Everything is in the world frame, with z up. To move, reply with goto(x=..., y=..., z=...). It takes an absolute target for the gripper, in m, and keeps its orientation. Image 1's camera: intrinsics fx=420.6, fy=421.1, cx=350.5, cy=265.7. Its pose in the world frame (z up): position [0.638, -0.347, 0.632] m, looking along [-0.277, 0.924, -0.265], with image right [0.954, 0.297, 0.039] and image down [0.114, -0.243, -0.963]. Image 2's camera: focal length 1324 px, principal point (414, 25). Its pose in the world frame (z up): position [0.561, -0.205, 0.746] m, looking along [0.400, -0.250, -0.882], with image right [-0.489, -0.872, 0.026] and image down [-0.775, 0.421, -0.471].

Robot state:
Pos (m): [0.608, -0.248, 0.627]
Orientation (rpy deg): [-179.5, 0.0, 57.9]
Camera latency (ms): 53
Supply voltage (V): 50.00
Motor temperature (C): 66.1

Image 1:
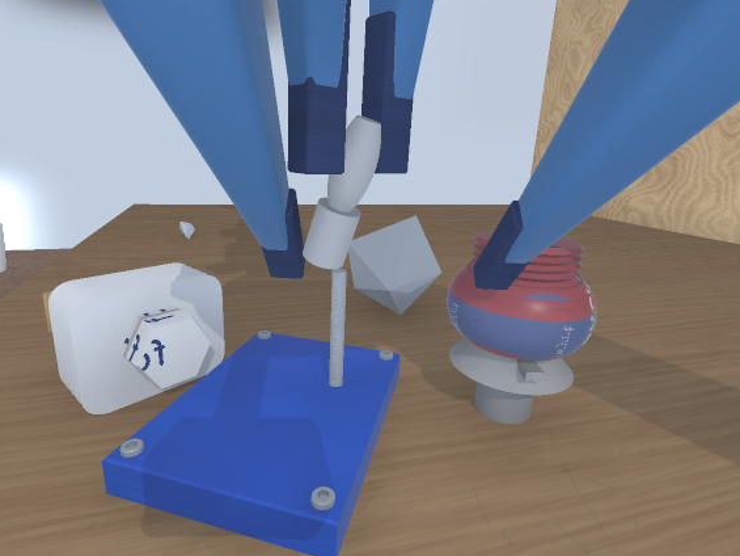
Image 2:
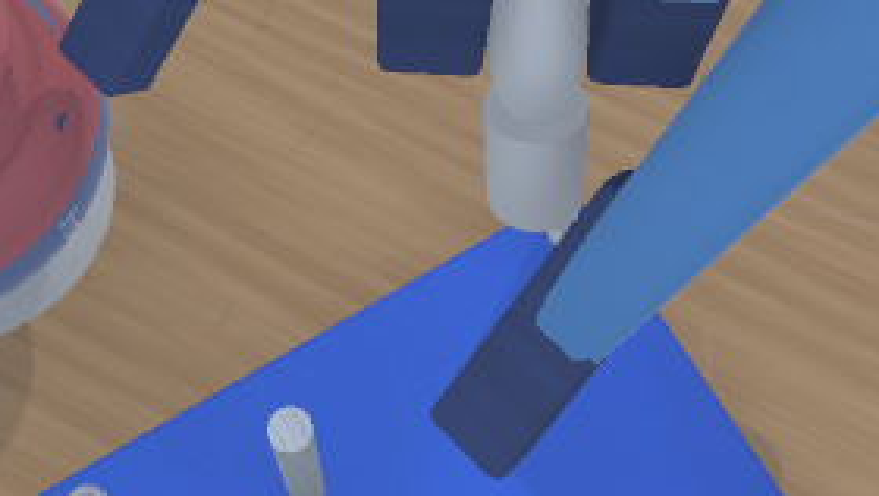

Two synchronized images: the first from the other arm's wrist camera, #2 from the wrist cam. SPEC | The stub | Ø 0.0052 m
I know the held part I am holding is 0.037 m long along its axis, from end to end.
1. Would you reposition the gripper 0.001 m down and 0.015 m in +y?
goto(x=0.608, y=-0.233, z=0.626)

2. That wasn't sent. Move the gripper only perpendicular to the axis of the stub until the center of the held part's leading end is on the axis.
goto(x=0.601, y=-0.212, z=0.627)
